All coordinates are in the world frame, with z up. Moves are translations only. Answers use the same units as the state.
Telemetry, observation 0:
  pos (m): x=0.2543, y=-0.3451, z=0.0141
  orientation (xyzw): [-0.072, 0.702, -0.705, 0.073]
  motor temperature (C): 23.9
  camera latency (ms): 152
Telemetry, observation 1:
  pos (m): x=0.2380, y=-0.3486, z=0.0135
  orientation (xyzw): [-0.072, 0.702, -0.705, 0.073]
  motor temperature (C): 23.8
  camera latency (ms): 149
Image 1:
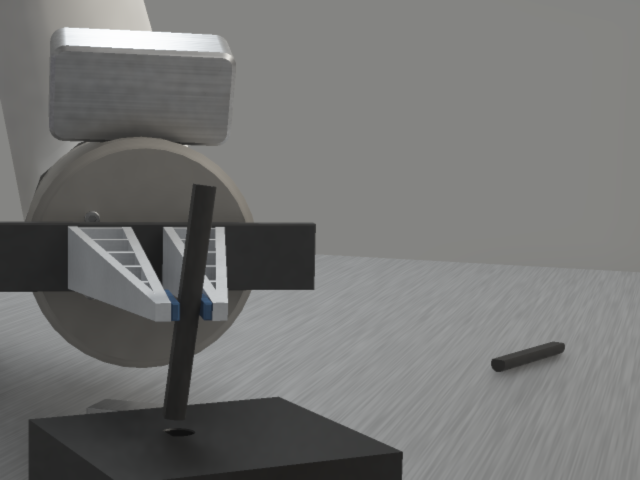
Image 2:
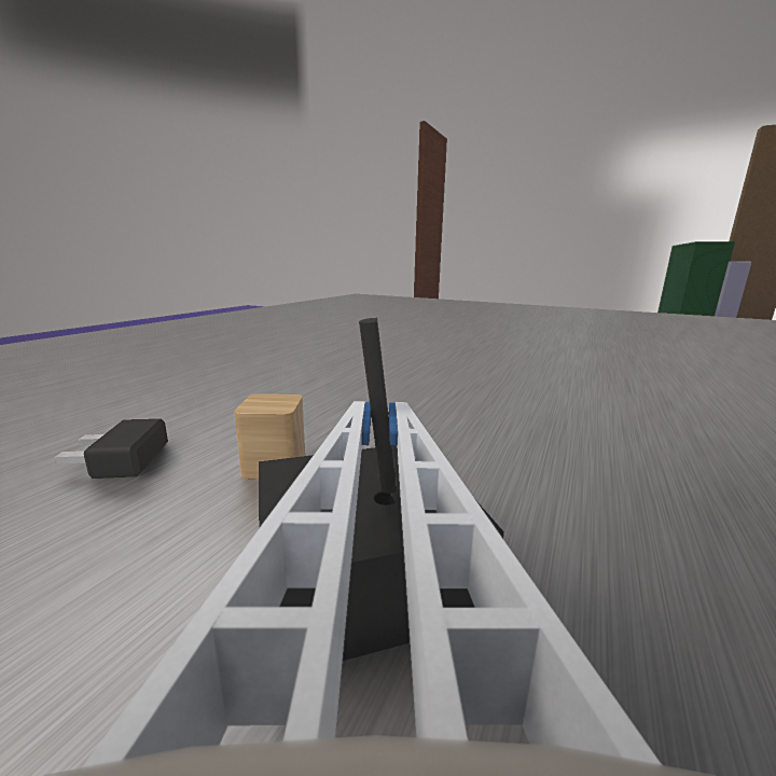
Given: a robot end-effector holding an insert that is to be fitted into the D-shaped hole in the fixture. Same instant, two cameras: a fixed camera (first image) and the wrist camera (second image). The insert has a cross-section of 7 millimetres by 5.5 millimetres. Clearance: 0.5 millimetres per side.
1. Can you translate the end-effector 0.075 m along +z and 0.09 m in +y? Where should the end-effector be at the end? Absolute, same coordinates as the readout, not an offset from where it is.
x=0.2380, y=-0.2586, z=0.0885
